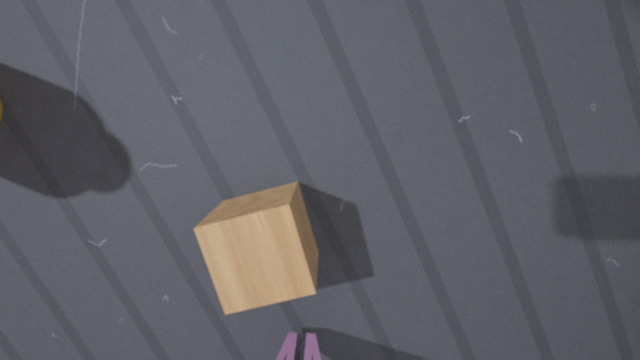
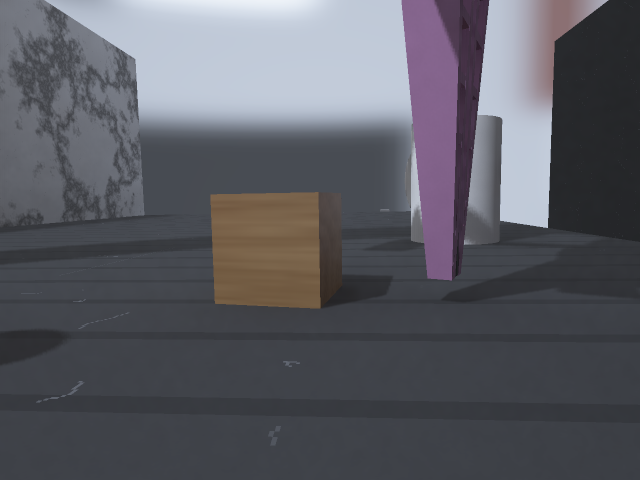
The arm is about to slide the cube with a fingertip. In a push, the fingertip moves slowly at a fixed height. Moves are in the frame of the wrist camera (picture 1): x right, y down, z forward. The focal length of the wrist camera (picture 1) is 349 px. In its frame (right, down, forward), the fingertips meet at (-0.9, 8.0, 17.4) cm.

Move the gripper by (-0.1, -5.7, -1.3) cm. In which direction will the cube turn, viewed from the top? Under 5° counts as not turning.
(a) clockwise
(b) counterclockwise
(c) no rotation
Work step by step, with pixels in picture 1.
The push goes from (301, 340) to (297, 229).
In picture 1, it goes mostly up.
The center of mass is at (264, 242). Projected to the push's height, it's at (268, 233).
The push's line passes right of the center of mass.
Pushing up, right of the center of mass, turns it counterclockwise.
Answer: b
